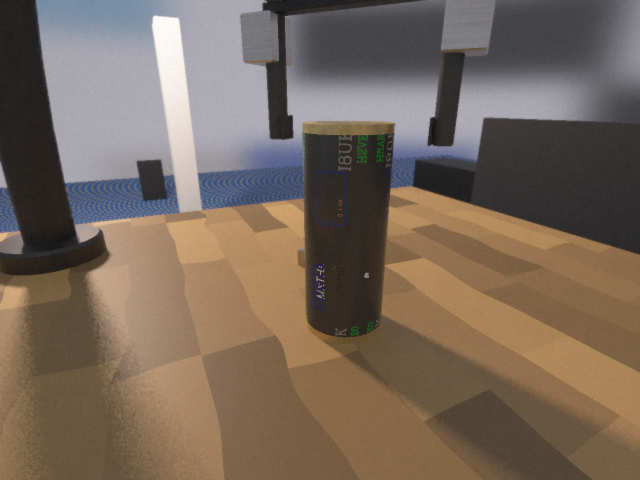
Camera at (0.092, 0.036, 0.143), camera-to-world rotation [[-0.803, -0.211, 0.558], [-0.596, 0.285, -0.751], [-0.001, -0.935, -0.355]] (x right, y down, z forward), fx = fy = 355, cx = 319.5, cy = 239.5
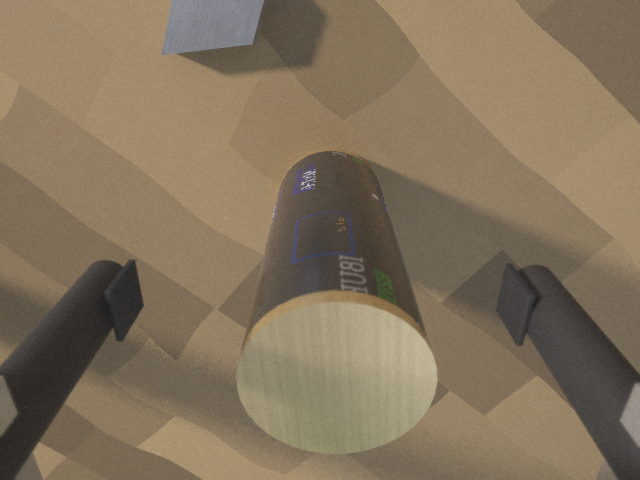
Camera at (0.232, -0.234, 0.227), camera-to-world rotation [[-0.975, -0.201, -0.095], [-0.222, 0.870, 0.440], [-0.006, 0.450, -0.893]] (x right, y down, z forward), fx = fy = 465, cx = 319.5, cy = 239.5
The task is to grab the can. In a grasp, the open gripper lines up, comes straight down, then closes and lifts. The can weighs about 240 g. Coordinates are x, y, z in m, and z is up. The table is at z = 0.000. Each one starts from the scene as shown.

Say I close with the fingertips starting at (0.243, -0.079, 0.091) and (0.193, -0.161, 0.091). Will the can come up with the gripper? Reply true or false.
false

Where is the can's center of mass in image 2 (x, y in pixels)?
(332, 261)

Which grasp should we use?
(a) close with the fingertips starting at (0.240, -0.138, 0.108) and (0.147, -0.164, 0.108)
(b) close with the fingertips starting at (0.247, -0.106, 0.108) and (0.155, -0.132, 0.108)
(a)

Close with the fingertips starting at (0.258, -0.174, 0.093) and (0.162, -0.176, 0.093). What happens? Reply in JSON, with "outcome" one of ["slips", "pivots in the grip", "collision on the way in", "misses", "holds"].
{"outcome": "slips"}
